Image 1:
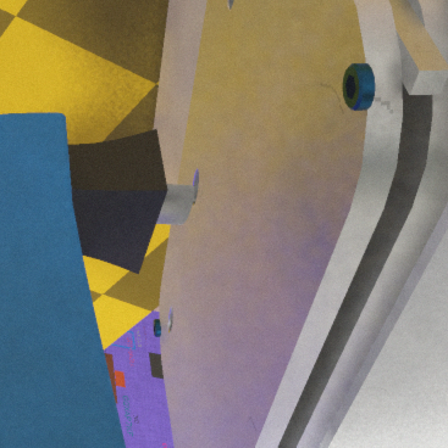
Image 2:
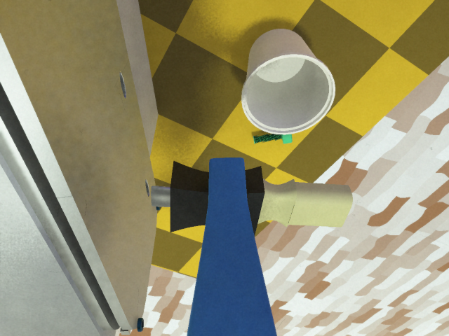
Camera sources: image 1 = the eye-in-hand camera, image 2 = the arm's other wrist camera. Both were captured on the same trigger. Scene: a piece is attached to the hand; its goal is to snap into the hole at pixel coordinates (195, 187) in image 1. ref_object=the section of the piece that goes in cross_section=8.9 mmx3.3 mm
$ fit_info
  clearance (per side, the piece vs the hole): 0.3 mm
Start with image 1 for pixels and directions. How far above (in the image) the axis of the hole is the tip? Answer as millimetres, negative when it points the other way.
-3.2
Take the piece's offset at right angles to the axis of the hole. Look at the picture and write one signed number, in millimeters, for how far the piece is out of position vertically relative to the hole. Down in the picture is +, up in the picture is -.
+3.2 mm
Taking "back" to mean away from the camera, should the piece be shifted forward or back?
back
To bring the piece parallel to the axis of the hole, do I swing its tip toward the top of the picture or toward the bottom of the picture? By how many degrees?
5 degrees up
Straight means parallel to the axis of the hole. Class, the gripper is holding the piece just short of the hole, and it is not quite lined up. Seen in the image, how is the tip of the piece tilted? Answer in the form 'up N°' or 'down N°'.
down 5°
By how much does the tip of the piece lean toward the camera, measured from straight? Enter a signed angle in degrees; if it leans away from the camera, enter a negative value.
-5°
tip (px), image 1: [187, 205]
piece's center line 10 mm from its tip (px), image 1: [124, 202]
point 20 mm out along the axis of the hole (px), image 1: [95, 190]
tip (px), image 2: [151, 196]
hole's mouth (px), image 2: [123, 85]
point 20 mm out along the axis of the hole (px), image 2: [184, 83]
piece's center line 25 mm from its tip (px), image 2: [229, 200]
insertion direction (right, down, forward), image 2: [-1.00, 0.03, 0.01]
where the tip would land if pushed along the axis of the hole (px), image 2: [124, 196]
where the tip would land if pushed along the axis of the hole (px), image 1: [243, 204]
